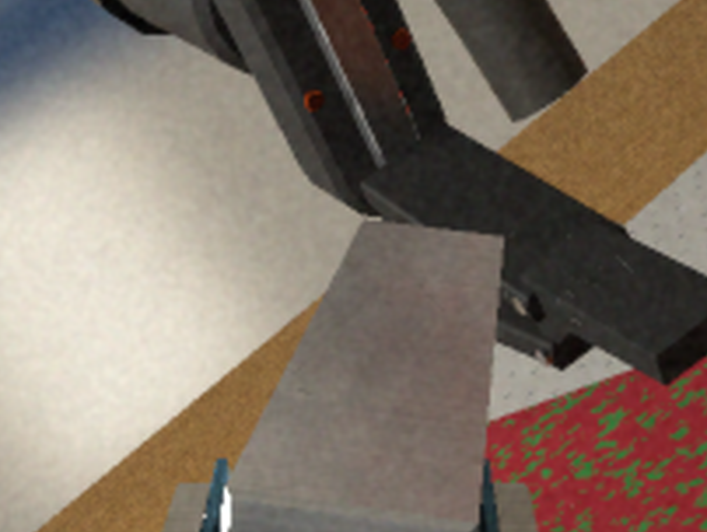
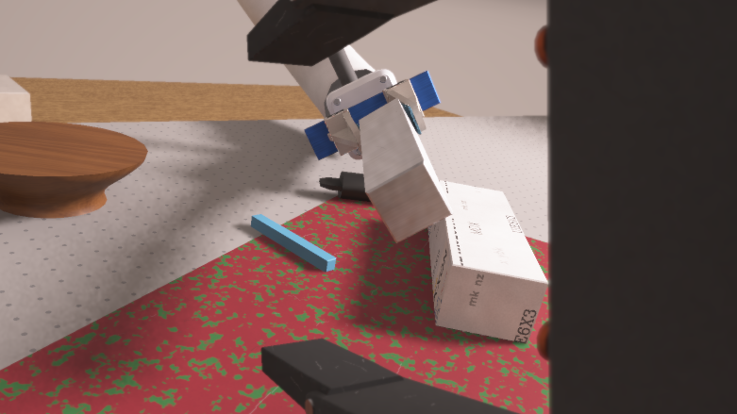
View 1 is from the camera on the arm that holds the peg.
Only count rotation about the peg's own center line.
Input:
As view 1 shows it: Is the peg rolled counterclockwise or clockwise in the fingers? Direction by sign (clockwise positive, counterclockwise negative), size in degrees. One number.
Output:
+6

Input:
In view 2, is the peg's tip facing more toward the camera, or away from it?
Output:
Toward

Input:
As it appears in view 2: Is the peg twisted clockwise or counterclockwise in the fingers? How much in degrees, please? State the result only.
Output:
Counterclockwise, 6°

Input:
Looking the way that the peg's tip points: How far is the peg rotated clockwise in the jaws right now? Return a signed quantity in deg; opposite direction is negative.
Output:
+6
